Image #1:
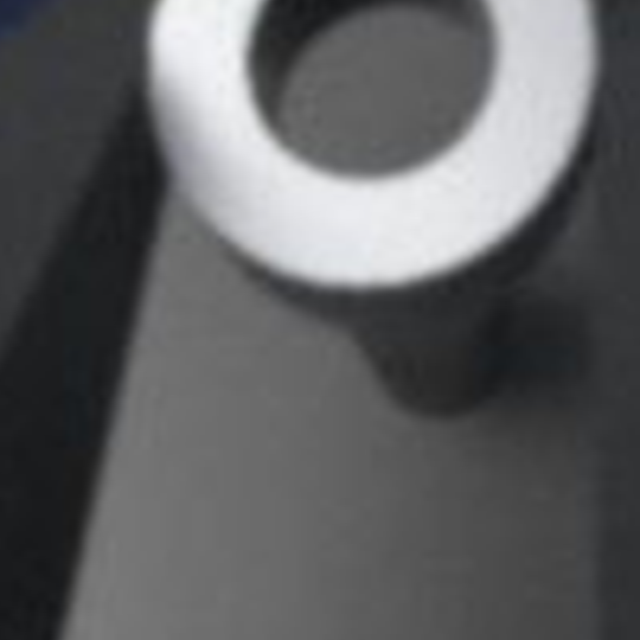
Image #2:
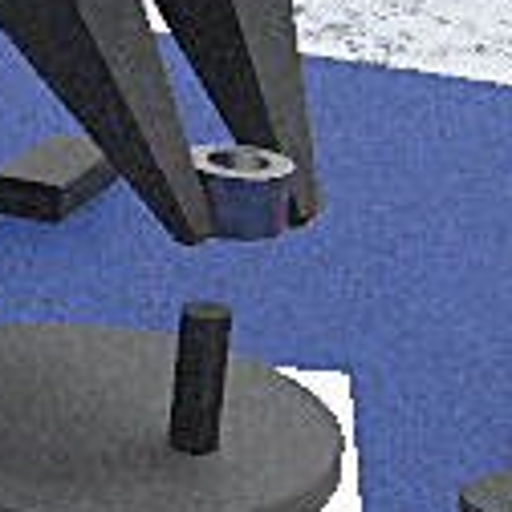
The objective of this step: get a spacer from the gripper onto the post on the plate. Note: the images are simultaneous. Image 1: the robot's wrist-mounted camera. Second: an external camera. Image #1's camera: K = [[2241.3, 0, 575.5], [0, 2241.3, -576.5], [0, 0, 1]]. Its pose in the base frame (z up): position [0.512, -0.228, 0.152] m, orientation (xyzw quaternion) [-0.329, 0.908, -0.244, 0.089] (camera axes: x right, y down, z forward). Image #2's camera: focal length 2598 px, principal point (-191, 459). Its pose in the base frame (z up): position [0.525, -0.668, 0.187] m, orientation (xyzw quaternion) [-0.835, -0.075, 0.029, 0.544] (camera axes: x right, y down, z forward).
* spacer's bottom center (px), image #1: (393, 121)
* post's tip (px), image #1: (415, 267)
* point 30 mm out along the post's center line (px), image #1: (368, 137)
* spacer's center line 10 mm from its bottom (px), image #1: (373, 59)
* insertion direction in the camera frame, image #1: [0.00, 0.50, 0.86]
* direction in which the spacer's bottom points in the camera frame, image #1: [0.02, 0.53, 0.85]
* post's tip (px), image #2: (206, 309)
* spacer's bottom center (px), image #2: (229, 222)
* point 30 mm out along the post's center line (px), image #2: (223, 144)
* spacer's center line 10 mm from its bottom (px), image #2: (237, 167)
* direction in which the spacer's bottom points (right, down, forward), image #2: [-0.06, 0.90, 0.42]
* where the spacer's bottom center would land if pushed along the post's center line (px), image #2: (220, 316)
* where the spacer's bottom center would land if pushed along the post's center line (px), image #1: (416, 196)
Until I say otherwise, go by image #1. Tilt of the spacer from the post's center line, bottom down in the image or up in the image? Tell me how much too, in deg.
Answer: down, 2°
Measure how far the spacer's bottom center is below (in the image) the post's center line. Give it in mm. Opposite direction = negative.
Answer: -3.6
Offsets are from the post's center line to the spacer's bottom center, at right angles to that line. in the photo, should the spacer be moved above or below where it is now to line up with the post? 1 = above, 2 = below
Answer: 2
